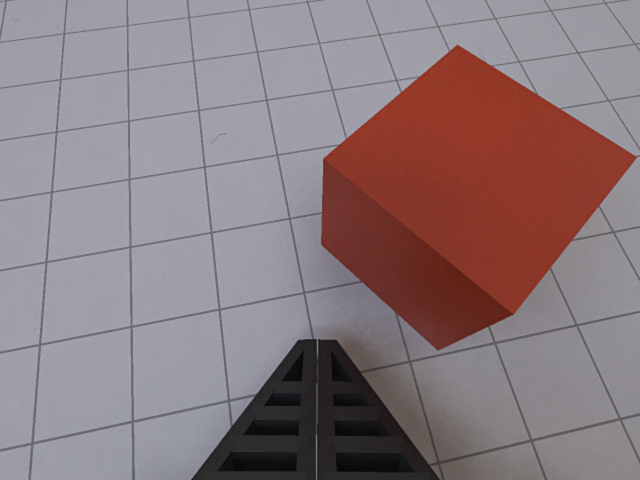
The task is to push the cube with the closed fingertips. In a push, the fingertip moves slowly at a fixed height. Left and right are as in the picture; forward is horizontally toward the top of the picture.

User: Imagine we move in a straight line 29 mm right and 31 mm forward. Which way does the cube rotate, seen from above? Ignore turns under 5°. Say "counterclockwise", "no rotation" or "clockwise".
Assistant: no rotation

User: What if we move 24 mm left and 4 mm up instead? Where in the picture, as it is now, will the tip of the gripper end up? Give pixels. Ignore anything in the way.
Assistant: (221, 350)

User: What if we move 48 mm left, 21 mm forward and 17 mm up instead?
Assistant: (111, 249)
